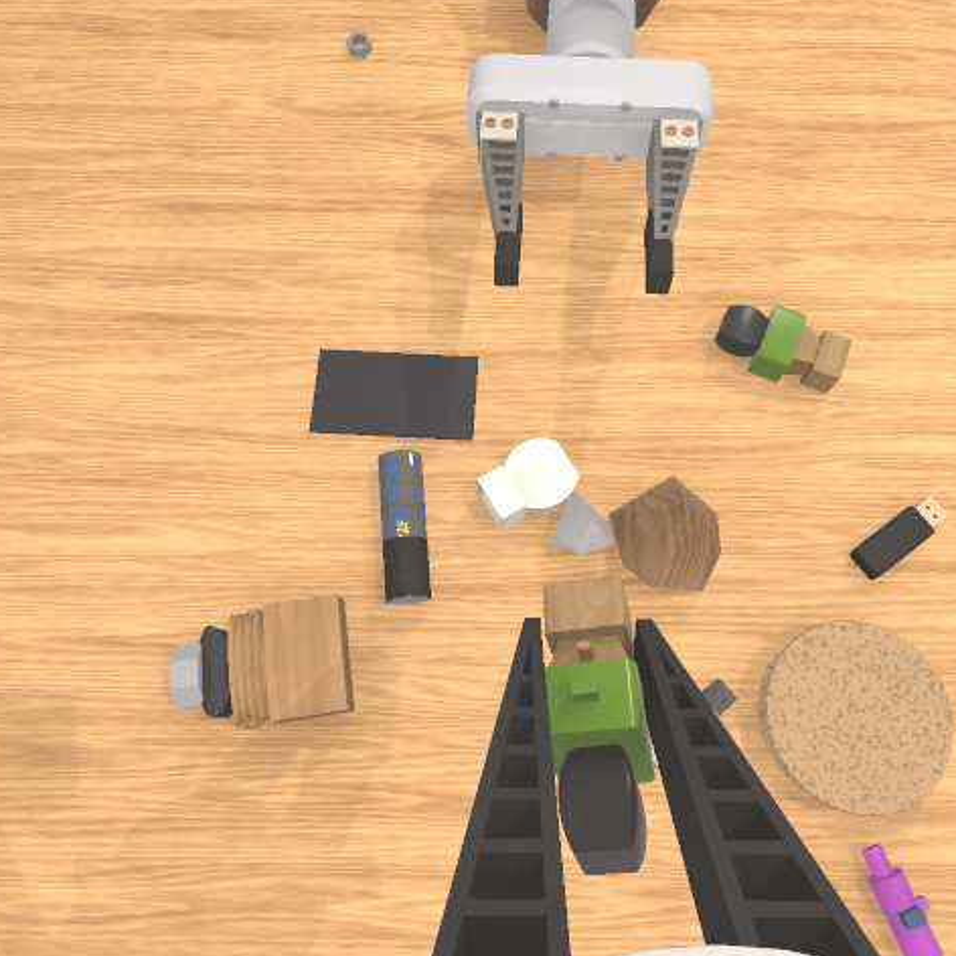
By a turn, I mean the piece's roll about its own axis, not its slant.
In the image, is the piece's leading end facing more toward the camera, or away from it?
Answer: away
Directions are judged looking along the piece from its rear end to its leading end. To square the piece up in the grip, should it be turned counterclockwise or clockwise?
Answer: clockwise
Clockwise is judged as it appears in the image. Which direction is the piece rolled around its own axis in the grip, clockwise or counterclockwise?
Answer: counterclockwise
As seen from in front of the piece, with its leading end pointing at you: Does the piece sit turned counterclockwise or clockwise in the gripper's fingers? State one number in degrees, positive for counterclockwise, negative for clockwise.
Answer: -14
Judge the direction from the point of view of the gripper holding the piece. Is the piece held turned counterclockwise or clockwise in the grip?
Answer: counterclockwise
